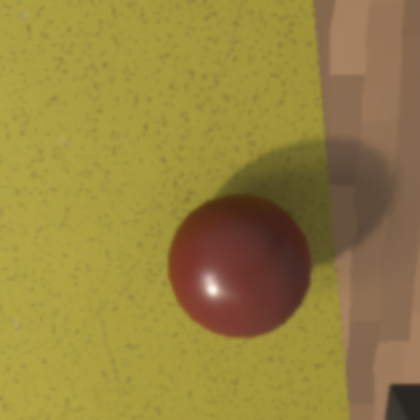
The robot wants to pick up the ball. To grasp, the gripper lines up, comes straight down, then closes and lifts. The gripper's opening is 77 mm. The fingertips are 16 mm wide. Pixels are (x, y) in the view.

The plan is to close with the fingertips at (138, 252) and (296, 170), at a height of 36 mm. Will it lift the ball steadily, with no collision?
No.
